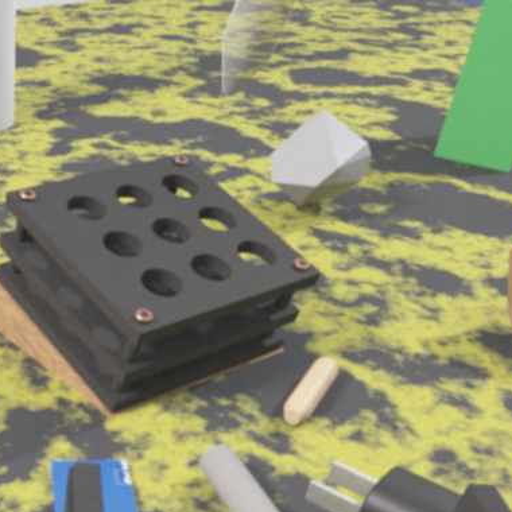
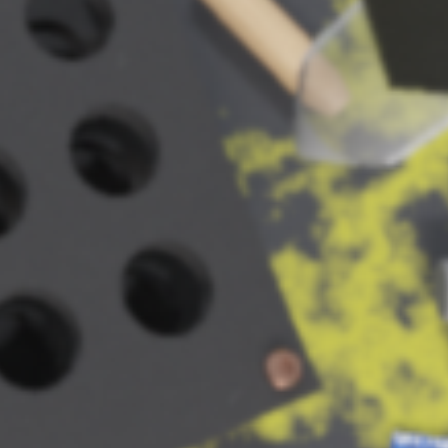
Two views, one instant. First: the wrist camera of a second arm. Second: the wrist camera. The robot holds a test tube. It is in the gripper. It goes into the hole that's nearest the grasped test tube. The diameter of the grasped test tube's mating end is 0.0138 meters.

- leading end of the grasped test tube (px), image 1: (228, 93)
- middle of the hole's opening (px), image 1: (161, 282)
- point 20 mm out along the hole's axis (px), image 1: (180, 231)
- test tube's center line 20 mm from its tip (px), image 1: (259, 16)
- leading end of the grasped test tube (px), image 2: (308, 143)
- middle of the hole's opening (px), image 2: (167, 288)
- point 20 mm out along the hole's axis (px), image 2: (210, 256)
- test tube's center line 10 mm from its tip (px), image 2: (352, 106)
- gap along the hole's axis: 62 mm
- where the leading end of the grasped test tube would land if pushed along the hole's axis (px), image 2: (143, 276)
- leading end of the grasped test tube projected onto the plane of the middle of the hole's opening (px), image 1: (163, 275)
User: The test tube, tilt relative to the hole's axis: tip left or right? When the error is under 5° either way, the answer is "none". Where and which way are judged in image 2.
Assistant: none
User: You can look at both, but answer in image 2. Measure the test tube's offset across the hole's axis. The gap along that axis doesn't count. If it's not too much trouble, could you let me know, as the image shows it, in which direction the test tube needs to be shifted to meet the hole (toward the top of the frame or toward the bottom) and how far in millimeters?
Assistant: Toward the bottom of the frame, 1 mm
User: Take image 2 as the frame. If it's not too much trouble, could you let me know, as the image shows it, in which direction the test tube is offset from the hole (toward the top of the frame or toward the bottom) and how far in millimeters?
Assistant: Toward the top of the frame, 1 mm
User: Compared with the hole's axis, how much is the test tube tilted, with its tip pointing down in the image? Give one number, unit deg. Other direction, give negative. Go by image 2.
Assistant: +2
